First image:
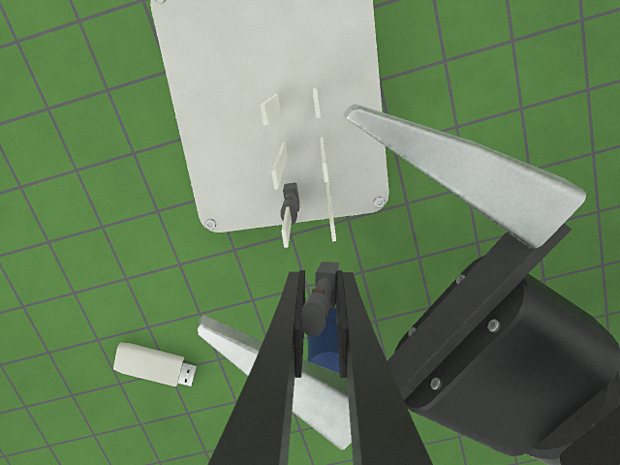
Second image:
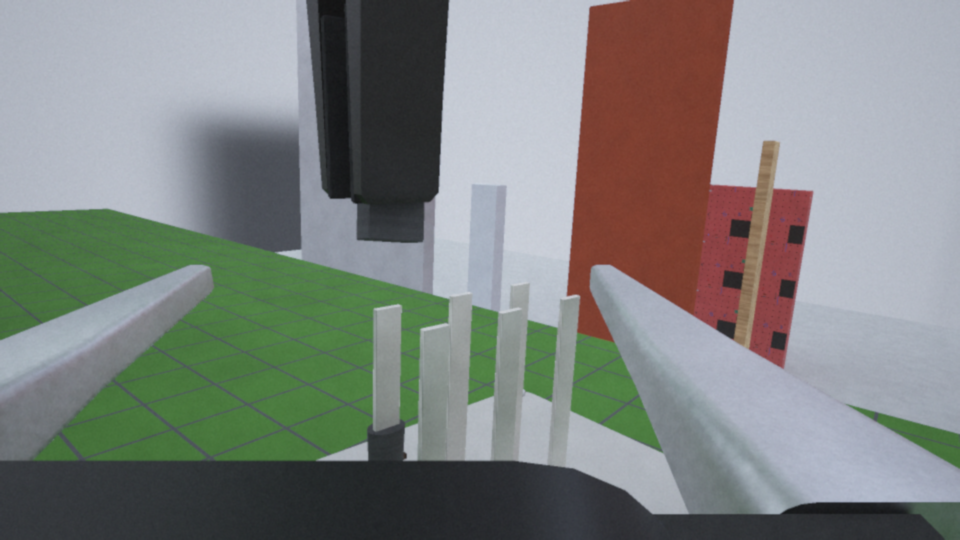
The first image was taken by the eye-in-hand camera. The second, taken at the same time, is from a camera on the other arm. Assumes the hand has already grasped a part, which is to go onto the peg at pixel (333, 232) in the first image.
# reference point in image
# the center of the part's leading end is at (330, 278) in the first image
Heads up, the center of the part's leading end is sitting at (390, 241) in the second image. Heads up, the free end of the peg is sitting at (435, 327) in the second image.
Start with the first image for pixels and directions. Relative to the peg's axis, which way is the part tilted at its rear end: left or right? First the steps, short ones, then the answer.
Leading end at (330, 278)
30 mm back along its center line: (315, 312)
If it were straight, that would be at (333, 323)
The difference has a component of 17.3 px left
At about 3.52 px/mm, that's 17.3 / 3.52 = 4.9 mm
Its rear end leans asin(4.9 / 30) = 9° that way, so its leading end points right
Final answer: left
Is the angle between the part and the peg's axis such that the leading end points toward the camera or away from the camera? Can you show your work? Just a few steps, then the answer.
Leading end at (330, 278)
30 mm back along its center line: (315, 312)
If it were straight, that would be at (333, 323)
The difference has a component of 11.0 px toward the camera
At about 3.11 px/mm, that's 11.0 / 3.11 = 3.5 mm
Its rear end leans asin(3.5 / 30) = 7° that way, so its leading end points away from the camera
Final answer: away
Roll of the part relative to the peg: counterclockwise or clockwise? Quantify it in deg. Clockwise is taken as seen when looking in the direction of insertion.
8 deg clockwise
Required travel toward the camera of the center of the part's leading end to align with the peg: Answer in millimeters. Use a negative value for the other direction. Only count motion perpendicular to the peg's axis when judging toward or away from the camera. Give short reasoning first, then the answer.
The first image: leading end at (330, 278), peg at (333, 232)
The second image: leading end at (390, 241), peg at (435, 327)
Let g be the gap along the axis, d the offset away from the first image's camera, and s the offset to the right in the first image
s ≈ -2.7 mm
In the first image it looks 15.5 mm out along the axis: 0.34 g + 0.94 d + 0.02 s = 15.5
In the second image it looks 16.8 mm out along the axis: 0.95 g - 0.18 d - 0.25 s = 16.8
Solving: g = 18.8 mm, d = 9.7 mm
Final answer: +9.7
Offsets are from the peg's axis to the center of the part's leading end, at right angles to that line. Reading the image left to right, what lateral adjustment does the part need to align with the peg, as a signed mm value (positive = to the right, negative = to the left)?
+2.7 mm
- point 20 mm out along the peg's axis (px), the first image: (335, 252)
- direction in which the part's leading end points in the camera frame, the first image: [0.18, -0.23, 0.96]
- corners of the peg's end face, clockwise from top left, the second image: (419, 329), (445, 323), (450, 325), (424, 330)
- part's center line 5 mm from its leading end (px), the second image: (390, 216)
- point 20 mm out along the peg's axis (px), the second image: (438, 234)
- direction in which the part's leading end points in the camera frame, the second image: [-0.03, 1.00, 0.00]
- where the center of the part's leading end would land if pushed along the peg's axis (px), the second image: (389, 331)
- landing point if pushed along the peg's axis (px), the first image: (328, 257)
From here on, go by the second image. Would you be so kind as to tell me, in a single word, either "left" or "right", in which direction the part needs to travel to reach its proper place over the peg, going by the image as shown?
right
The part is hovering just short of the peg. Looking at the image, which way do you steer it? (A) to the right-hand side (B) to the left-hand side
A
